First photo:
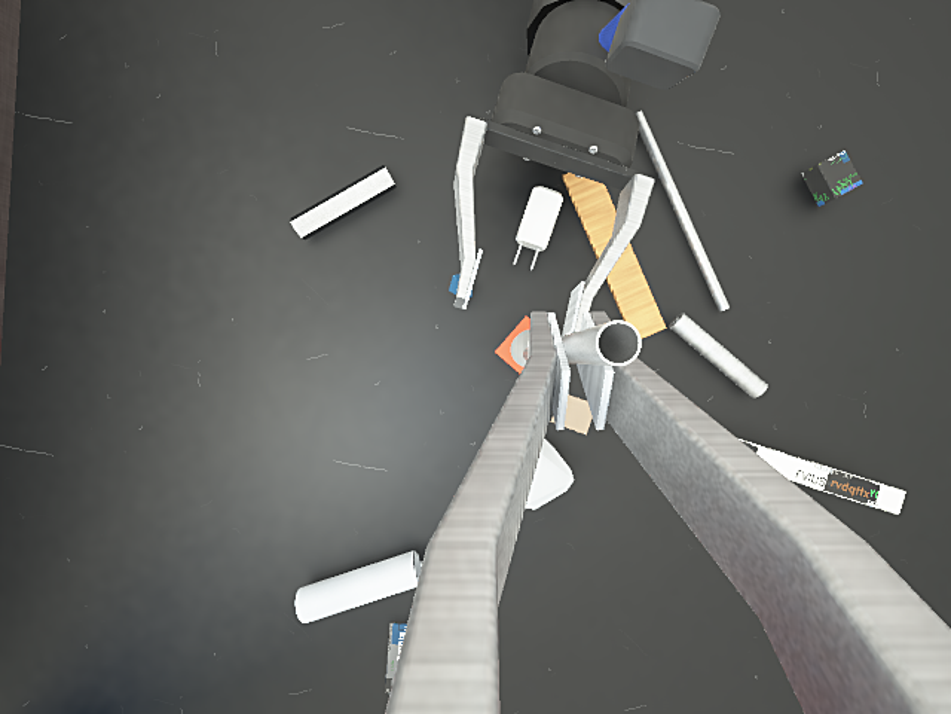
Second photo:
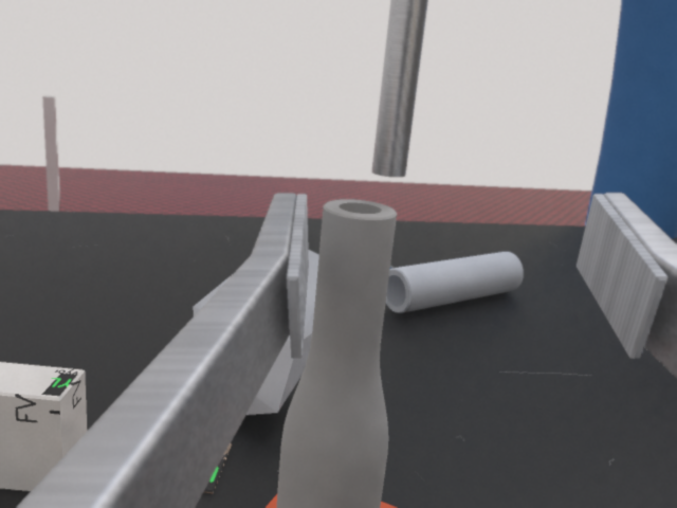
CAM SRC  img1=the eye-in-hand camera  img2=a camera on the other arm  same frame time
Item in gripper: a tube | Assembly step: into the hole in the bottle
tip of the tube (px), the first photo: (530, 354)
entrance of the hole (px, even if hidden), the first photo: (542, 346)
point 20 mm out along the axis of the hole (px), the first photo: (547, 344)
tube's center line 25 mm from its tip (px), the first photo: (535, 353)
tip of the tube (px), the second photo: (388, 173)
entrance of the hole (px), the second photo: (360, 208)
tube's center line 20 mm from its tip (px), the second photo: (399, 79)
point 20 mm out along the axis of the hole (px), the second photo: (370, 112)
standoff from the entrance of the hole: 0.0068 m
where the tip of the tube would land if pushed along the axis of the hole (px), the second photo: (385, 203)
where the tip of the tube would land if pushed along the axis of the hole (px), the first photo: (529, 354)

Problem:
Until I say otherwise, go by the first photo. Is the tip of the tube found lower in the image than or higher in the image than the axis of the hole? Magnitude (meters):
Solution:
0.0044 m lower

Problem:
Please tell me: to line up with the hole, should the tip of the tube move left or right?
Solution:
right

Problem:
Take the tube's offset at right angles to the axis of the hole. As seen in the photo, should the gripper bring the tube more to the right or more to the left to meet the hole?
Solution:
It should bring it more to the right.
